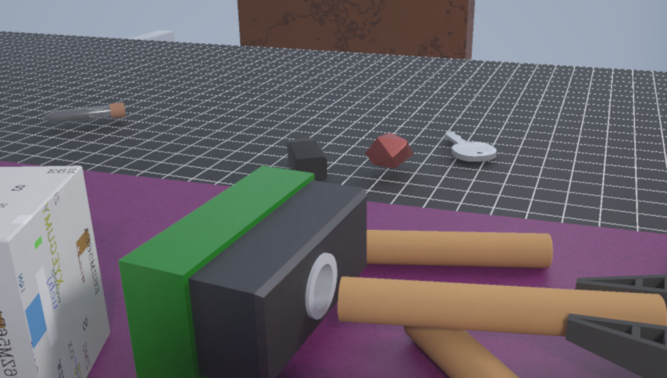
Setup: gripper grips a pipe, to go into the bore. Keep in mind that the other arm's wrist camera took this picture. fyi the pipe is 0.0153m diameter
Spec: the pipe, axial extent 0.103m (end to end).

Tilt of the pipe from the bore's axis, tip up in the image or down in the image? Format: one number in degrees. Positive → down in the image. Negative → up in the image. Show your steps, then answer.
Tip at [341, 299]
50 mm back along its center line: [490, 308]
If it were straight, that would be at [486, 331]
The difference has a component of 23.9 px up in the image
At about 3.13 px/mm, that's 23.9 / 3.13 = 7.6 mm
Its tail end leans asin(7.6 / 50) = 9° that way, so its tip points down in the image
So: +9
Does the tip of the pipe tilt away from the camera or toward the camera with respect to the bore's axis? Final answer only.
Toward
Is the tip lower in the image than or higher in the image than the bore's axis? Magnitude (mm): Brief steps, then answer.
Tip at [341, 299], bore at [323, 286]
Gap along the axis ≈ 6.6 mm
Pushed straight in, it lands at [323, 295]
Its miss has a component of 8.5 px down in the image
Scale that way ≈ 2.92 px/mm
Offset = 8.5 / 2.92 = 2.9 mm
So: Lower, 2.9 mm
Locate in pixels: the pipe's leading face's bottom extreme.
[339, 321]
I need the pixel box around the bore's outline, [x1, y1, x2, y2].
[313, 263, 332, 308]
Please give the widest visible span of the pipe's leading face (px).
45 px
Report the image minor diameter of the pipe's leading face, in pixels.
6 px
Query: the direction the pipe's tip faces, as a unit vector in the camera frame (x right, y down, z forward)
[-0.99, -0.03, 0.16]
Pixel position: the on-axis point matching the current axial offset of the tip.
[341, 290]
